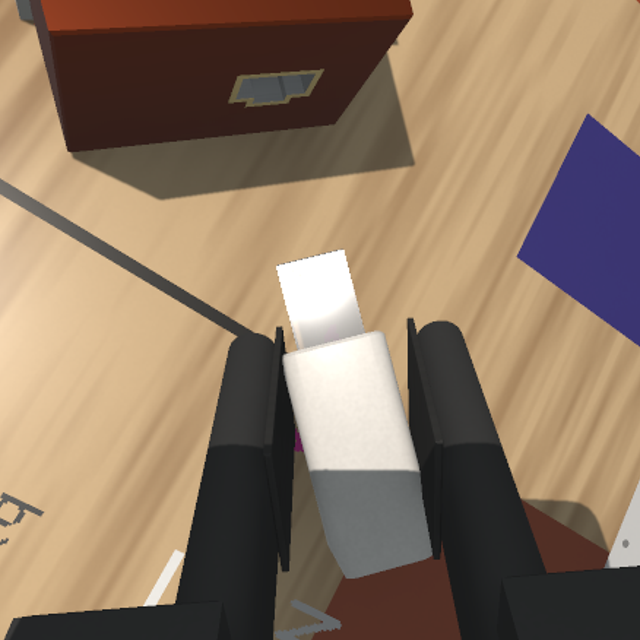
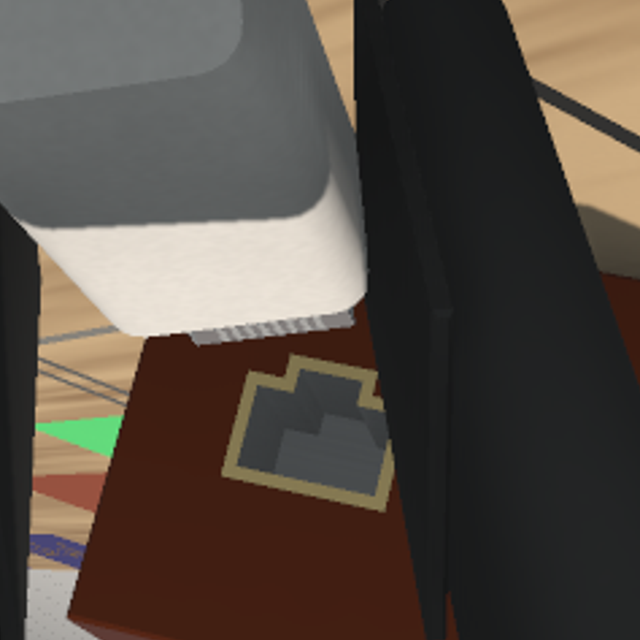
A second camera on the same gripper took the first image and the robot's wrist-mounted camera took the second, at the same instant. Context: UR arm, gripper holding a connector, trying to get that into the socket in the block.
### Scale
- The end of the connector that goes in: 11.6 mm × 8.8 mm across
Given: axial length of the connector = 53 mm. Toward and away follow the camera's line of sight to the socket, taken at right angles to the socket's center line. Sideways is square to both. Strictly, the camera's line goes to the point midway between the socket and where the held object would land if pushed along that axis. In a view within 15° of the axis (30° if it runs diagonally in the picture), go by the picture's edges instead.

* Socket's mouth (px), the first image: (275, 86)
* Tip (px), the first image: (310, 260)
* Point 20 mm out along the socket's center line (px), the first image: (305, 203)
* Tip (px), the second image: (272, 292)
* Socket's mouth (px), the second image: (315, 439)
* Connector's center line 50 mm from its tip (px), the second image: (100, 7)
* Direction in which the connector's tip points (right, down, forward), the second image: [0.16, 0.35, 0.92]
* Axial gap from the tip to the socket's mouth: 28.7 mm
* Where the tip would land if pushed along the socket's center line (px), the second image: (327, 398)
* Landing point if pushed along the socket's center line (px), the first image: (269, 96)
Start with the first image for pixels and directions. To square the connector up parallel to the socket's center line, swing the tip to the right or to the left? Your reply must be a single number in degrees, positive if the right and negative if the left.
0
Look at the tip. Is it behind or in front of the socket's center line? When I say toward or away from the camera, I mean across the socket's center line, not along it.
Behind
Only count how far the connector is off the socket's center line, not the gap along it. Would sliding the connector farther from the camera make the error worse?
Yes
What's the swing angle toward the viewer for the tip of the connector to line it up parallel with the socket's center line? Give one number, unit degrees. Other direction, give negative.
2
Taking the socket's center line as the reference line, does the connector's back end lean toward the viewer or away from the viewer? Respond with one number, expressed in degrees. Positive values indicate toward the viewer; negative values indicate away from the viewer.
2
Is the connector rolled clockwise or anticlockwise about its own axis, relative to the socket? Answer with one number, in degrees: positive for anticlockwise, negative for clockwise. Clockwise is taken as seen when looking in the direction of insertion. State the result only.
19
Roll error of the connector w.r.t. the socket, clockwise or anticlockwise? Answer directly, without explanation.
Anticlockwise
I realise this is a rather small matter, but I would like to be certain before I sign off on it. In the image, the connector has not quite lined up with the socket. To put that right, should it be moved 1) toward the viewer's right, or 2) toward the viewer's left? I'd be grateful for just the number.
1
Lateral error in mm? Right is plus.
-1.4 mm
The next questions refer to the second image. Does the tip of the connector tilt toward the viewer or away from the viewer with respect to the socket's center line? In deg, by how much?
Away, 2 degrees
